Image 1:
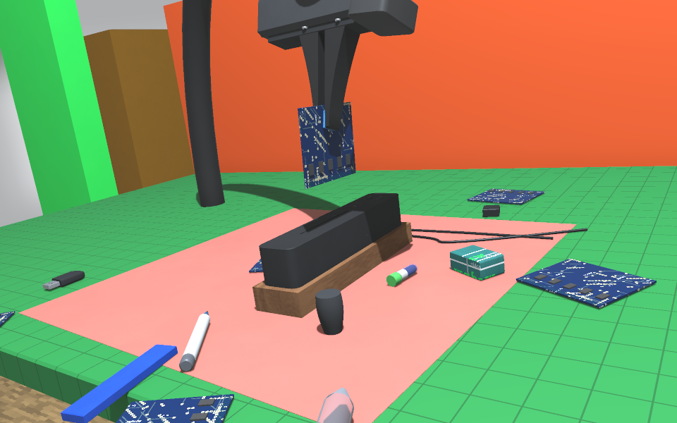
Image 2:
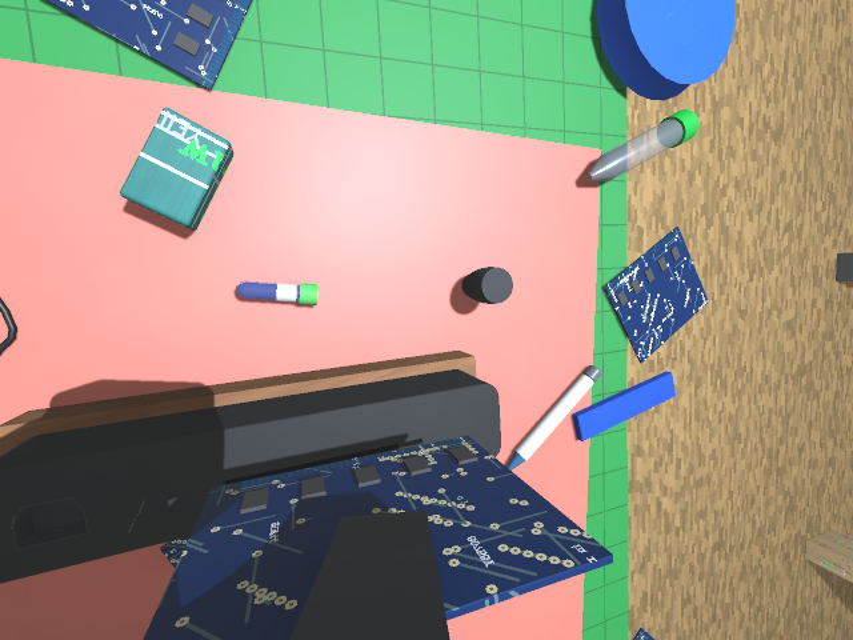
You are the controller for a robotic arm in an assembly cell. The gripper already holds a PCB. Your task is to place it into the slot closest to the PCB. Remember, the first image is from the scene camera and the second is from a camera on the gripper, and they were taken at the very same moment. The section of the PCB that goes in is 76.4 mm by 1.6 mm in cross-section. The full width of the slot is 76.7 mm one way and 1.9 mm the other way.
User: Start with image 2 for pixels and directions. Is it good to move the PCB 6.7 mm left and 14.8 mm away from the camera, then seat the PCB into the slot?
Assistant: No. Tilt the PCB's back end 2° away from the camera, pivoting on its leading end. Then make that move, and guide it straight in.
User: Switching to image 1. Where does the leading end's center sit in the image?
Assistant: (332, 180)
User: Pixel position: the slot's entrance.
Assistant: (325, 221)
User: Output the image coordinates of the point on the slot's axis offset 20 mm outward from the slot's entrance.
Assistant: (322, 200)
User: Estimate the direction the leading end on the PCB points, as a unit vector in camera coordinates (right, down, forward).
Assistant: [0.08, 0.97, 0.22]
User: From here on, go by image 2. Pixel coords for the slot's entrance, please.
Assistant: (330, 460)
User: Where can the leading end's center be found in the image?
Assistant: (352, 461)
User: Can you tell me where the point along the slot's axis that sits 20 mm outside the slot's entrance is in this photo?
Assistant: (337, 484)
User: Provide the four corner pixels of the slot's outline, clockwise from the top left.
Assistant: (226, 480), (418, 439), (419, 443), (227, 485)
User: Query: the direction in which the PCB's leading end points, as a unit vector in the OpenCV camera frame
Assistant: [-0.30, -0.06, 0.95]
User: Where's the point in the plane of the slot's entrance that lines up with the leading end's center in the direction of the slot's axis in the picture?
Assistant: (336, 420)
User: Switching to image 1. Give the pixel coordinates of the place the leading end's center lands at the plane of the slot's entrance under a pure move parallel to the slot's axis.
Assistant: (337, 223)
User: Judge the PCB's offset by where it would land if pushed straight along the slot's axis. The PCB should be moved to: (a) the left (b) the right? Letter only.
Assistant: a
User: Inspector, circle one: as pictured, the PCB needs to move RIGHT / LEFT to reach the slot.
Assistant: Left
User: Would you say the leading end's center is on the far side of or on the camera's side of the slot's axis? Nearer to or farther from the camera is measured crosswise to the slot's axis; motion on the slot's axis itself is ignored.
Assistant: camera's side
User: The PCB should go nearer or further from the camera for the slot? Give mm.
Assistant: Further, 12.2 mm.
